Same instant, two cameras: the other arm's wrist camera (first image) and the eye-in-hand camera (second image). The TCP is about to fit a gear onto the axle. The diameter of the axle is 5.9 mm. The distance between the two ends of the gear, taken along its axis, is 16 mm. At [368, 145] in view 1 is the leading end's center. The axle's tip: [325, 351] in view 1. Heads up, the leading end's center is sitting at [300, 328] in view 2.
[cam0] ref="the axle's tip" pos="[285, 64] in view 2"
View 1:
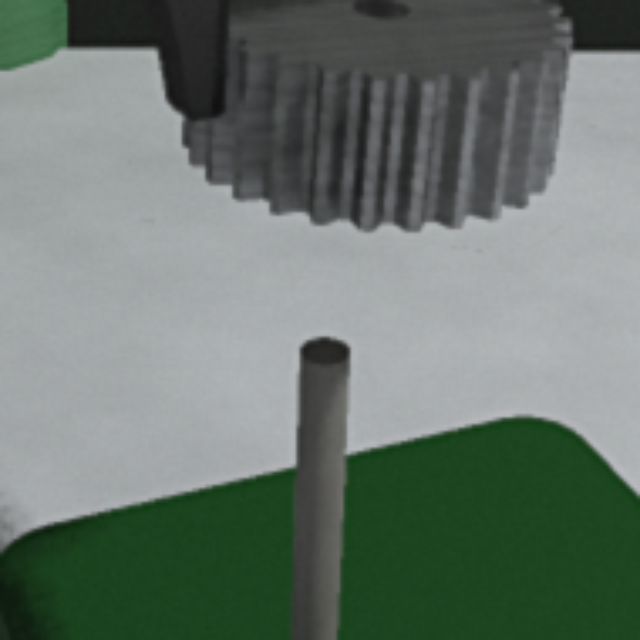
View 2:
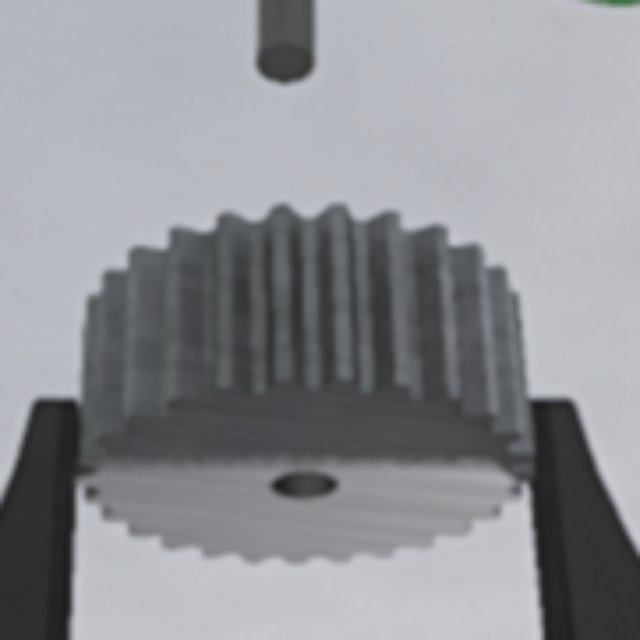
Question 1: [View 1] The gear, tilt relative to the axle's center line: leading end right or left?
left
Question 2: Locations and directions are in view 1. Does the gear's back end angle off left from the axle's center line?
no
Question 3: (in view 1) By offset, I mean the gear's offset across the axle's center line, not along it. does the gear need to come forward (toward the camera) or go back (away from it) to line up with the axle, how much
back, 2 mm
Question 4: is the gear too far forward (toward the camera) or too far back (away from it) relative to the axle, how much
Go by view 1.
too far forward, 2 mm
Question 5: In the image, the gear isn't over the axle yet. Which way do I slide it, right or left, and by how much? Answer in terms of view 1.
Left, 4 mm
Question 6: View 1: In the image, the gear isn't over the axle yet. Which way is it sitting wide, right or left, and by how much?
Right, 4 mm
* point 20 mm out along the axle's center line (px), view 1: [331, 196]
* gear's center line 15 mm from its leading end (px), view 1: [380, 13]
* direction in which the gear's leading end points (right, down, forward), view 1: [-0.08, 0.91, 0.41]
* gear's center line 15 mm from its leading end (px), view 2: [304, 479]
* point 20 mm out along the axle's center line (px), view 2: [282, 238]
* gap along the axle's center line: 27 mm
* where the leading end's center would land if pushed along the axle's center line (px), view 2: [302, 90]
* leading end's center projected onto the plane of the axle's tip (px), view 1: [357, 360]
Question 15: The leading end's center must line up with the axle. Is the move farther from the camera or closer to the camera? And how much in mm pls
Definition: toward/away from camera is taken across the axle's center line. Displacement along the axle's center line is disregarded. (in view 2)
closer, 4 mm
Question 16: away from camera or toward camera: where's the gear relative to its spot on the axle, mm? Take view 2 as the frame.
away from camera, 4 mm
